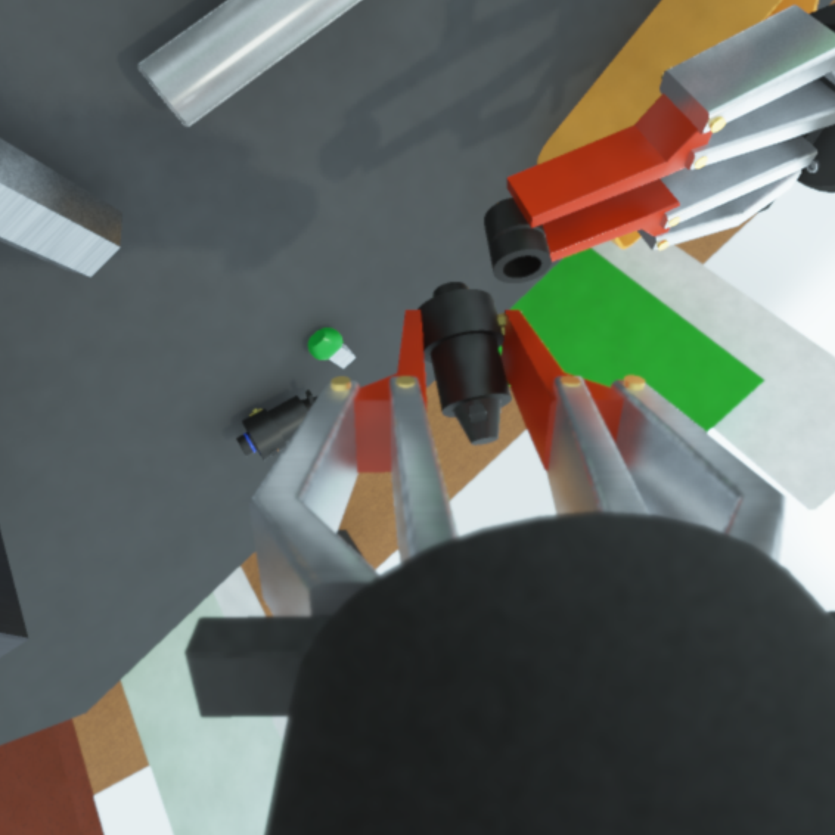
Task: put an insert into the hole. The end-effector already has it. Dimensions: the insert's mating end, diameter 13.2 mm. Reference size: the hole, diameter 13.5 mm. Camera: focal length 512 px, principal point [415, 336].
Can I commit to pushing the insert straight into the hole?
Not yet. Tilt the insert's rear end 4° to the left and 4° nearer to the camera, pivoting on its tip. Move the insert 26.3 mm to the right and 5.0 mm nearer to the camera. Then push it straight in.
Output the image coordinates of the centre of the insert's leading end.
[450, 290]
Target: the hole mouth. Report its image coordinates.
[522, 267]
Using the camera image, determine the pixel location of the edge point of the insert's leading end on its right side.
[467, 286]
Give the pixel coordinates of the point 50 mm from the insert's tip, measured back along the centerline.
[480, 424]
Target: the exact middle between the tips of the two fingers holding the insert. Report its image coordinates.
[461, 337]
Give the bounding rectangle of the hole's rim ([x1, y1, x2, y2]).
[502, 255, 541, 278]
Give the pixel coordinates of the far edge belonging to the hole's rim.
[522, 277]
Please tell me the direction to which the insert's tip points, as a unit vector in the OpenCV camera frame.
[-0.17, -0.90, 0.41]
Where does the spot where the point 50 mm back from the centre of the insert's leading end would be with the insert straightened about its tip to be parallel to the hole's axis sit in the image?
[468, 423]
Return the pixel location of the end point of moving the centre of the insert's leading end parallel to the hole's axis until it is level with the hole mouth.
[449, 289]
